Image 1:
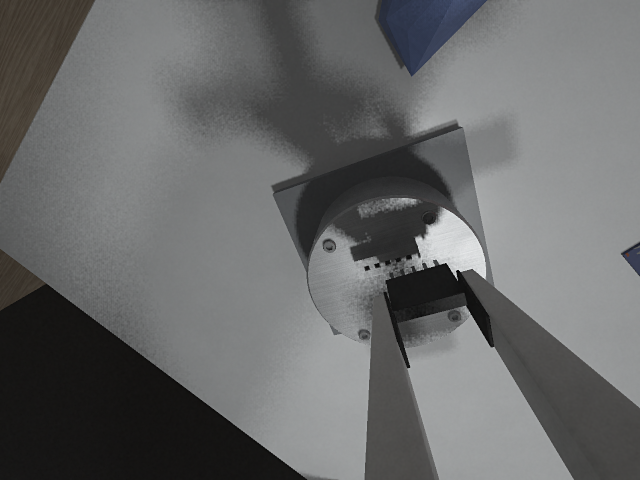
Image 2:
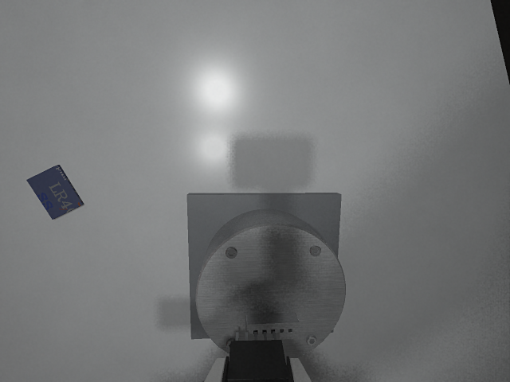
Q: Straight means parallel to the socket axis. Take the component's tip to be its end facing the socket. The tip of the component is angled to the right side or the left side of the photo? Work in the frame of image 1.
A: It is angled to the left side.
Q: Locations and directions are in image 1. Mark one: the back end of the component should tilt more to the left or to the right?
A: left
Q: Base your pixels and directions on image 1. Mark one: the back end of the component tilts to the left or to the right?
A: right
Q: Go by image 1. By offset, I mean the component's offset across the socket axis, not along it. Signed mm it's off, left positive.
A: -10.8 mm
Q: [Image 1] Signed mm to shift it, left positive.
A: 10.8 mm
